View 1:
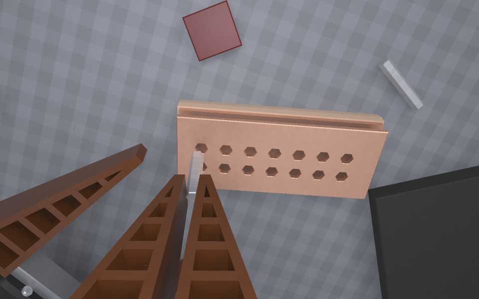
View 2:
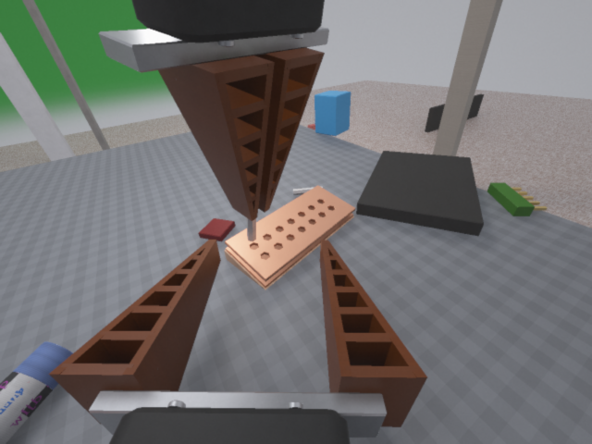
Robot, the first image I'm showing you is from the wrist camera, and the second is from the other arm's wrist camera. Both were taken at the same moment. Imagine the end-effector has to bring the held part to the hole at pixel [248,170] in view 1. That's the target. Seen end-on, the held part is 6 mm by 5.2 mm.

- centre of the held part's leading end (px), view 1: (197, 155)
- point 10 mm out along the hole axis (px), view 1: (248, 182)
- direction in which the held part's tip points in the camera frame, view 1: [-0.02, -0.53, 0.85]
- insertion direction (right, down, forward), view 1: [0.01, -0.54, 0.84]
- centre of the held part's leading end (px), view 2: (251, 238)
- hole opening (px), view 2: (290, 237)
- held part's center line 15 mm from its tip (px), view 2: (251, 222)
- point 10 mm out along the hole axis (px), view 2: (291, 227)
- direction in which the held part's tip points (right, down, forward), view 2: [-0.11, 0.73, 0.68]
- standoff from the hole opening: 0.0075 m
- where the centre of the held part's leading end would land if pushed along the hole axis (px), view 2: (252, 246)
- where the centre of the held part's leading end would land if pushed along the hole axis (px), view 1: (199, 146)
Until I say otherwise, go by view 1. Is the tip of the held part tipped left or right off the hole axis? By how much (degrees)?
left, 2°
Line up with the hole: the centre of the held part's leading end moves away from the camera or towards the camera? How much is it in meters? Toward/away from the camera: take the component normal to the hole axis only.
away, 0.0124 m
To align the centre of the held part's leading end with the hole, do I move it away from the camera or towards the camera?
away
